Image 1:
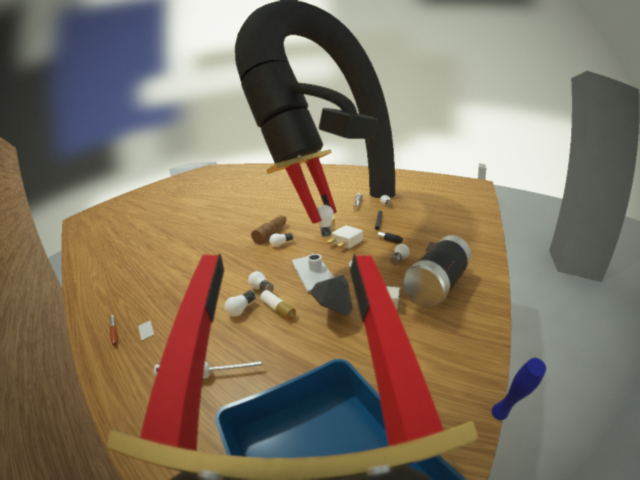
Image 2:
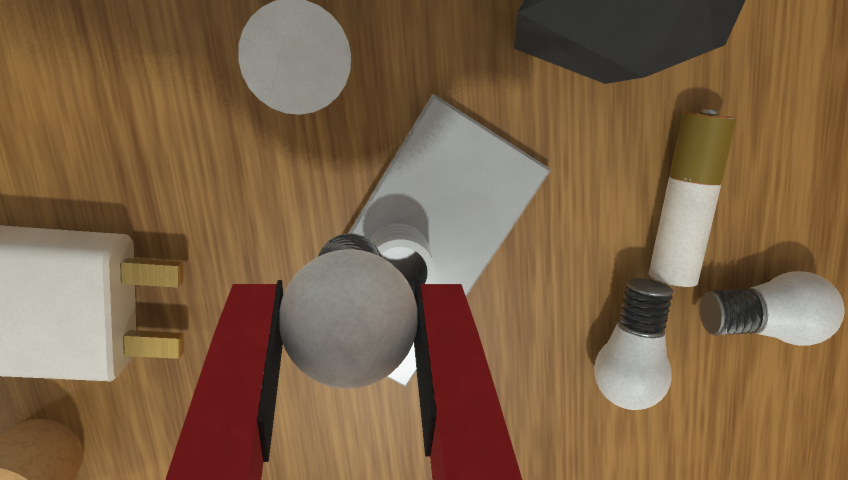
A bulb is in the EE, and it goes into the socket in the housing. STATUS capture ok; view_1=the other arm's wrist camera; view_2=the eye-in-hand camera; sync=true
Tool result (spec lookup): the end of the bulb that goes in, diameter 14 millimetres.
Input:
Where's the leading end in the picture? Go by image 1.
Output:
(326, 234)

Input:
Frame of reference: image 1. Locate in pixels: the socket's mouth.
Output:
(314, 257)

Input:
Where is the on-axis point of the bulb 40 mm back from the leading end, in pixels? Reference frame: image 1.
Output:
(323, 205)

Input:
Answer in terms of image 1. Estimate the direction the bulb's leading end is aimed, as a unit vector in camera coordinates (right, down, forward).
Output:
[0.10, 0.89, 0.45]

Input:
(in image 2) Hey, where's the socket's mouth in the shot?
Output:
(400, 273)

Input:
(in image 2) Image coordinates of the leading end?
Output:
(349, 263)

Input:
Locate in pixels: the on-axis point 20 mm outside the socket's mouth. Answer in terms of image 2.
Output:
(403, 301)

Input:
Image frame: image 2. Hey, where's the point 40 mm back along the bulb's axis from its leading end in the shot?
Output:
(349, 348)

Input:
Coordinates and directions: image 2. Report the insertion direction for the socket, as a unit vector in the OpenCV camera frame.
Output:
[-0.08, -0.28, 0.96]

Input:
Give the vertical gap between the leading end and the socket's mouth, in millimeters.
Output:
32.0 mm

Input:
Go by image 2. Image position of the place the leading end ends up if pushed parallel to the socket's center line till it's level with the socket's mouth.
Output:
(354, 224)

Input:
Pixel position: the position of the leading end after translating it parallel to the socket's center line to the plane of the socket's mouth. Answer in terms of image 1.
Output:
(327, 256)

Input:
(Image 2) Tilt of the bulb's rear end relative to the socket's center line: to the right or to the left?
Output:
right

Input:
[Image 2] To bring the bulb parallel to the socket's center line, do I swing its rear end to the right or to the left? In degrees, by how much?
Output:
left, 1.9°

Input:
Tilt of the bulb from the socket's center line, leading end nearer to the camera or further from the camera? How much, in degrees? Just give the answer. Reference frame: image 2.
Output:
nearer, 0.2°

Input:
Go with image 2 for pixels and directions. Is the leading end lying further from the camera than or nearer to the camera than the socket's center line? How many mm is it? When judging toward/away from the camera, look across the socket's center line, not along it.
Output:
nearer, 13.7 mm

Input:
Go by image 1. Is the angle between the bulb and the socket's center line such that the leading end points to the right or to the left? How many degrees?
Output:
right, 1.3°
